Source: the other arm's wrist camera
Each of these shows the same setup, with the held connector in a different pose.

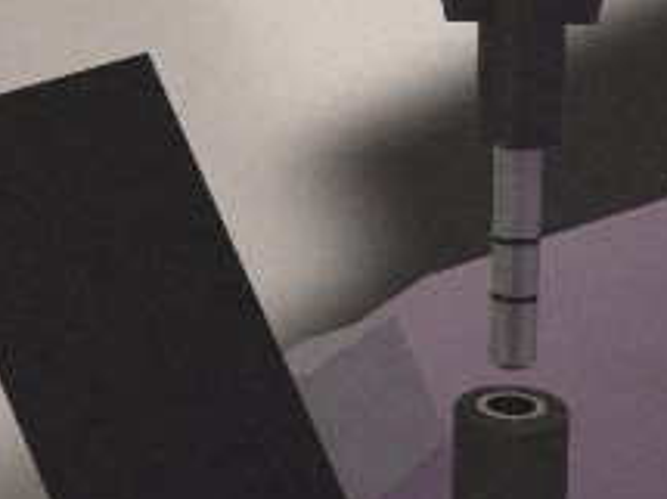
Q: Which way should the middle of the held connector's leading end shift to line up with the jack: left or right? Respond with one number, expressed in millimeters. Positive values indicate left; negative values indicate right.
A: 0.0
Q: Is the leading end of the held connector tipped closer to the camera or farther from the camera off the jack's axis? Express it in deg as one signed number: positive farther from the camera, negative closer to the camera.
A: 0
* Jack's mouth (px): [511, 405]
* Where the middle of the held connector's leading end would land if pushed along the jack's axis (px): [511, 405]

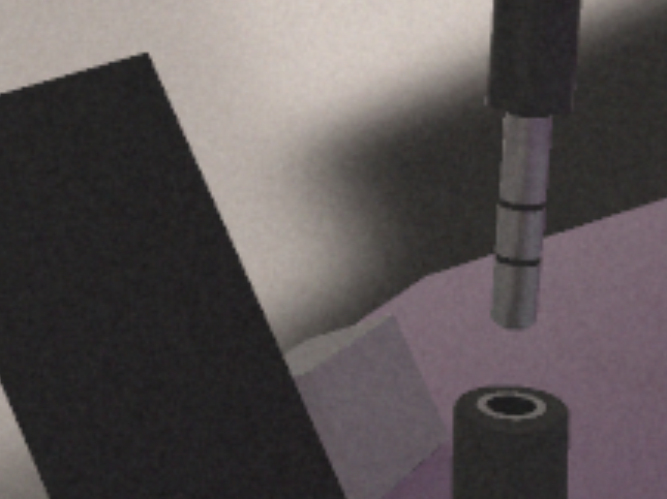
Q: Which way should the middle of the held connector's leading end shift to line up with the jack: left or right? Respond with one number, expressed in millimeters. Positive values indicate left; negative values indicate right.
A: -0.1
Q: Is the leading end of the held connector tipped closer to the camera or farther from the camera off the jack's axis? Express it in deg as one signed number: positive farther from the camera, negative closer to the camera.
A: 3
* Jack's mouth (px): [511, 405]
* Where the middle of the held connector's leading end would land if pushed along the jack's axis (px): [511, 394]

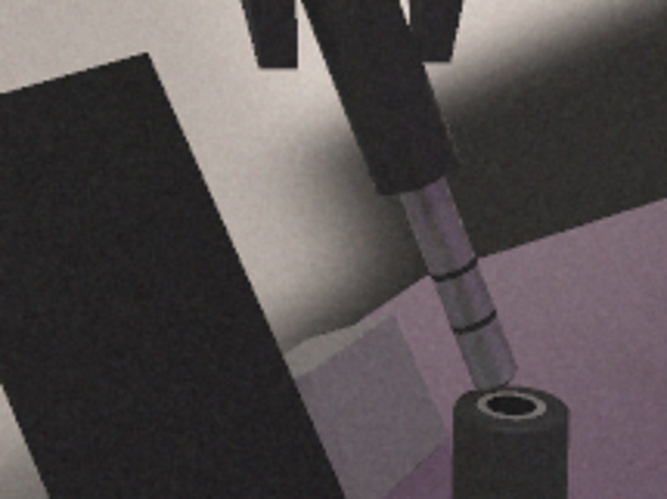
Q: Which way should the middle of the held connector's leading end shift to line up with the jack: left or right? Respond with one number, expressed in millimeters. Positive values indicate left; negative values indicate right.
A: -1.9
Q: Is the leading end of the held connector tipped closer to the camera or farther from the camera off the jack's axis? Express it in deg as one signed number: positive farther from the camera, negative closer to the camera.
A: 7
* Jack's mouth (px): [511, 405]
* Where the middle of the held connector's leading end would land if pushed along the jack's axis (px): [496, 404]

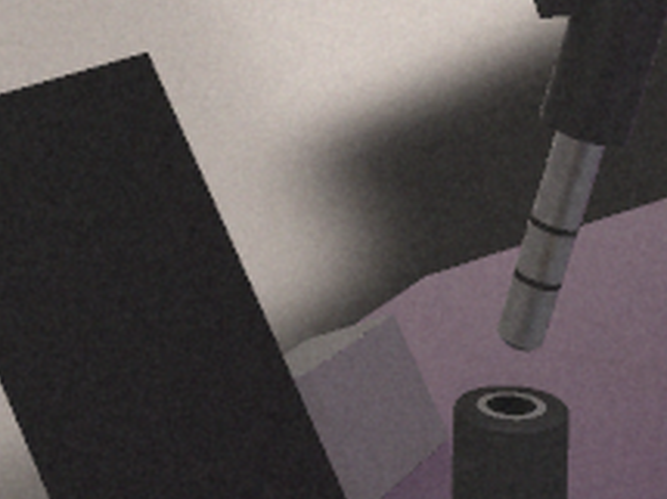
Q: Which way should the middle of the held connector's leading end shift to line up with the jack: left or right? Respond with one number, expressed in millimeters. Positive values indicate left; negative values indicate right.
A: 0.6
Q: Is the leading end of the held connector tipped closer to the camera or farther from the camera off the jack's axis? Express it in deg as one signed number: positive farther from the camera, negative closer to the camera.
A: 7
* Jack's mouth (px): [511, 405]
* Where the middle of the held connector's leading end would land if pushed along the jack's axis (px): [516, 409]

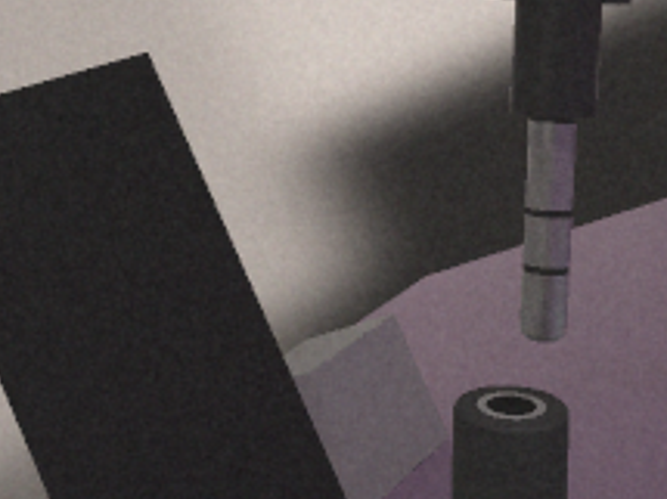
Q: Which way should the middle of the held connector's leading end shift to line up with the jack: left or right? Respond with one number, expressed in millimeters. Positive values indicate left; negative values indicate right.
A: 3.9
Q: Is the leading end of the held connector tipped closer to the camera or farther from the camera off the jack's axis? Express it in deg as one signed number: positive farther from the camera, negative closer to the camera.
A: -3
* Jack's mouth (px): [511, 405]
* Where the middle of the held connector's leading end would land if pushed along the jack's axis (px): [540, 402]
